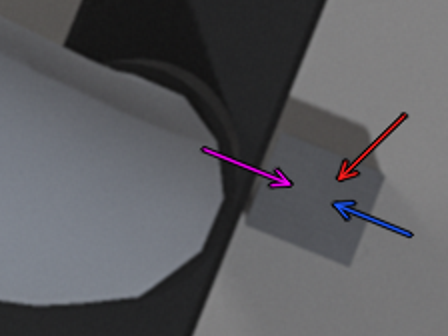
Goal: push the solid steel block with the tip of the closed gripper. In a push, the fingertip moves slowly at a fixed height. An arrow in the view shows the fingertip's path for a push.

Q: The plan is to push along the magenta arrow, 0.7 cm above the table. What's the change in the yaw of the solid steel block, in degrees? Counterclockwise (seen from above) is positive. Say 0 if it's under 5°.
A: 0
